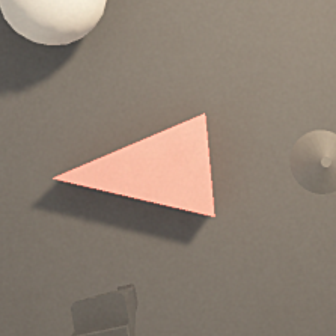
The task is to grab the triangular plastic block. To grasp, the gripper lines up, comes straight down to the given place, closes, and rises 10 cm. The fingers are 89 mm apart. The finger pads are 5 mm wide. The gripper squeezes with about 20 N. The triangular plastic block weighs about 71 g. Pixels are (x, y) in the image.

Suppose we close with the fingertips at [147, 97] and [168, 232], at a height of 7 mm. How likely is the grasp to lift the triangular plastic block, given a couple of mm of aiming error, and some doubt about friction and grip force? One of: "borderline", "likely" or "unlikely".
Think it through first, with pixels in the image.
Way in: clear.
The fingers overlap it by 18 mm from their tips.
Width at the pads: 44 mm
Once gripped, the pads press on it about 20° from head-on.
Weight: about 71 g
Center of mass: [158, 168], 1 mm horizontally from the middle of where it's gripped
The pads can hold that.
Answer: likely
